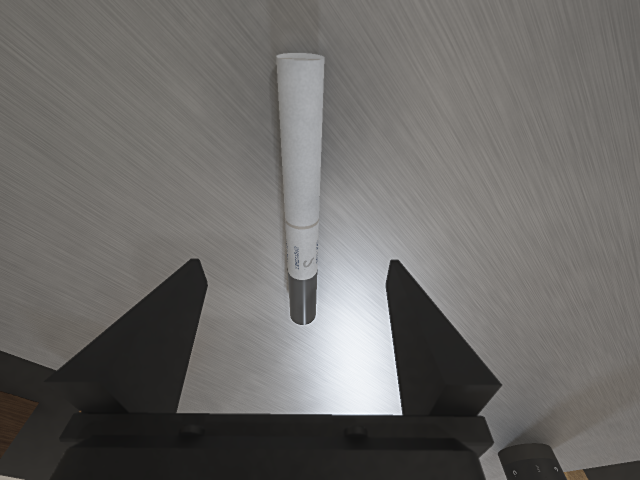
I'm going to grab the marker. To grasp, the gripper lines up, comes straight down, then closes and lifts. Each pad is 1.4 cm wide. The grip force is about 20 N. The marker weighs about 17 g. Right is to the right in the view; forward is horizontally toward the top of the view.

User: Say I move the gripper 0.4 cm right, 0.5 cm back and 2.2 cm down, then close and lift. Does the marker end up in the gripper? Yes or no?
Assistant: No
